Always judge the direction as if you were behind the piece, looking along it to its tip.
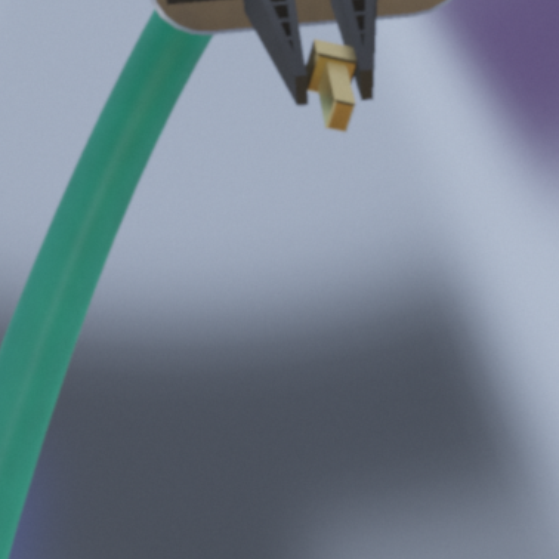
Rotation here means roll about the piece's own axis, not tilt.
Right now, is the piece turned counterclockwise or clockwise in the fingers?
counterclockwise
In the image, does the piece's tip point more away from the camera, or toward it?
toward
